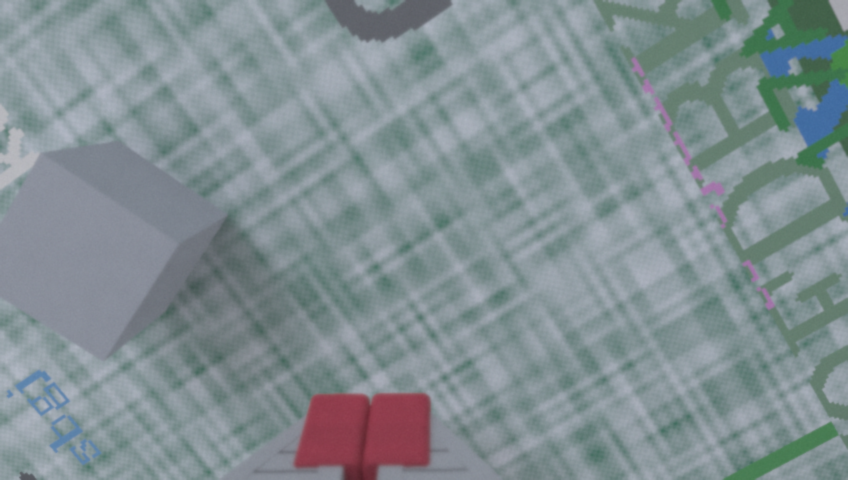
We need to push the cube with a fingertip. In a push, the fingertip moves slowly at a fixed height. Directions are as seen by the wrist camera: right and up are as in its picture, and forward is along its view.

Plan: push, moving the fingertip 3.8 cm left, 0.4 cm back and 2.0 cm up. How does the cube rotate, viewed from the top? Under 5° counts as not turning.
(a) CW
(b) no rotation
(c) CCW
a
